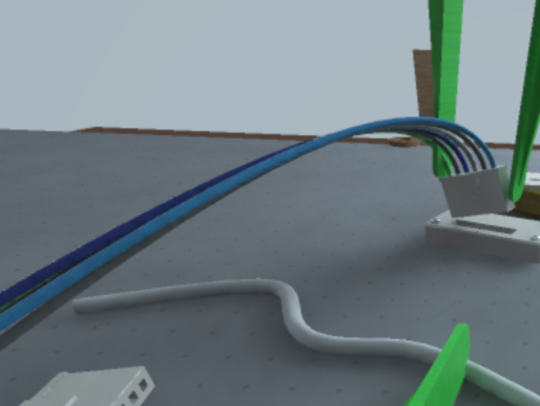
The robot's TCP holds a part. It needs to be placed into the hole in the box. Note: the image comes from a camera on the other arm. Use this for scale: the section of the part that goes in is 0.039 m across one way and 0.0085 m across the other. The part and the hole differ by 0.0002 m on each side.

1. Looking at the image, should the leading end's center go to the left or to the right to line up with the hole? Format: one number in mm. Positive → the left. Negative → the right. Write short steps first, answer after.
Leading end at (482, 213), hole at (483, 226)
Gap along the axis ≈ 8.0 mm
Pushed straight in, it lands at (483, 226)
Its miss has a component of 0.0 px to the left
Scale that way ≈ 1.73 px/mm
Offset = 0.0 / 1.73 = 0.0 mm
So: 0.0
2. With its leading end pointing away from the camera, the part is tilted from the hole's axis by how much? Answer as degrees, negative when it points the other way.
-8
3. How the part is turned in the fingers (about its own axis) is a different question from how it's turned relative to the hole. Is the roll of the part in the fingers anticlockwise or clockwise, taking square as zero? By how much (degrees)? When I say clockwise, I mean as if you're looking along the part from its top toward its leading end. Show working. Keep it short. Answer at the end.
Across its leading end, its midline runs from (456, 216) to (511, 209)
Square in the fingers, that would run from (454, 217) to (513, 208)
So it's rolled about 7° clockwise
So: Clockwise, 7°
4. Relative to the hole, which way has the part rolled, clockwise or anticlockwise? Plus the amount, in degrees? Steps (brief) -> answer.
Across its leading end, its midline runs from (456, 216) to (511, 209)
Matched to the hole, that would run from (454, 217) to (513, 208)
So it's rolled about 7° clockwise
So: Clockwise, 7°
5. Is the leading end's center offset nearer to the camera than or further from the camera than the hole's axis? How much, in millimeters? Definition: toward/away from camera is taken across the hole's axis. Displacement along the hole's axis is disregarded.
Unclear from this view: somewhere between 9.0 mm nearer and 2.0 mm further. A closer look or another angle would help.
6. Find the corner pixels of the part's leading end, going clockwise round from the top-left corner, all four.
(451, 218), (460, 214), (515, 207), (507, 212)
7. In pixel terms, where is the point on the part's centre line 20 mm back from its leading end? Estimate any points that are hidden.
(473, 177)
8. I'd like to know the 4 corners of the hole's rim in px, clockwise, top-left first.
(449, 223), (456, 219), (517, 229), (511, 234)
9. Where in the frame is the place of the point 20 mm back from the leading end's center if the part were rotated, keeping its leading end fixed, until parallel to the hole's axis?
(481, 177)
